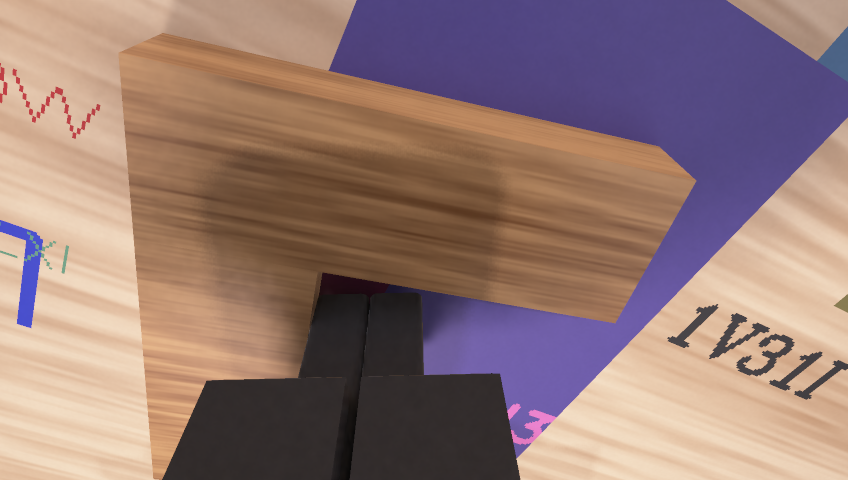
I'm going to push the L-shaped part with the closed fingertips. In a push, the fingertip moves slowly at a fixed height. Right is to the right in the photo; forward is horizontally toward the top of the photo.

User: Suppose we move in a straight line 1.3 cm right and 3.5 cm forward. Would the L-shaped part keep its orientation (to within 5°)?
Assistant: No.
